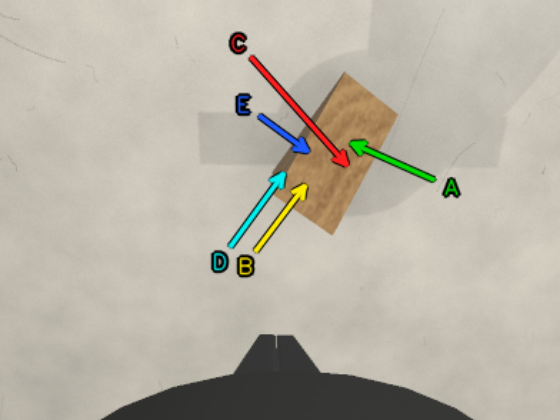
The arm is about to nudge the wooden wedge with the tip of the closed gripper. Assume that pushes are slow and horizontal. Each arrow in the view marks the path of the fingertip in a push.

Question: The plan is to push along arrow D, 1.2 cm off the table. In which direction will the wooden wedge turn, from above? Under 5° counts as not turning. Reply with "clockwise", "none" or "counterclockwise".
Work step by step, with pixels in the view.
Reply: The push goes from (230, 245) to (283, 174).
In the view, it goes mostly up.
The center of mass is at (325, 163).
The push's line passes left of the center of mass.
Pushing up, left of the center of mass, turns it clockwise.
Answer: clockwise
